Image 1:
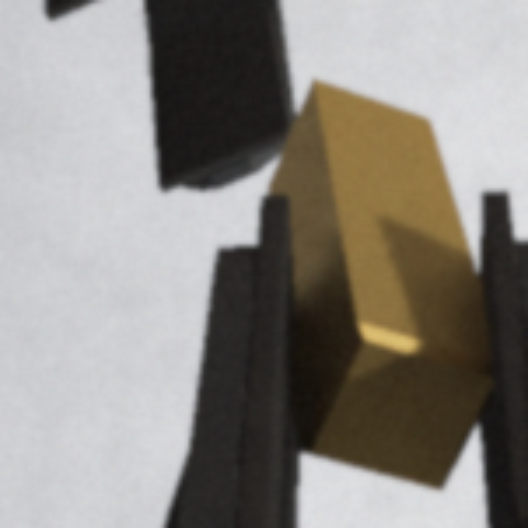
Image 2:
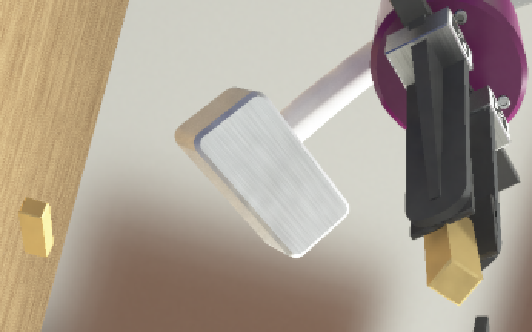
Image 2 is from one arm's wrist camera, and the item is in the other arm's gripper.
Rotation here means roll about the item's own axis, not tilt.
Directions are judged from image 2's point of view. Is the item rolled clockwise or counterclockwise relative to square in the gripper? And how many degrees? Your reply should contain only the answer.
24° counterclockwise
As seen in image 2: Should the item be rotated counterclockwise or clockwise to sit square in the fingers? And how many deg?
24° clockwise
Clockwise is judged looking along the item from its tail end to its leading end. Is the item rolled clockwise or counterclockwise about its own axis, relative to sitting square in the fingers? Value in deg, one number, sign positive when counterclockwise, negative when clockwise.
-24
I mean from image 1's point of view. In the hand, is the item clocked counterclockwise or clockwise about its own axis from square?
clockwise
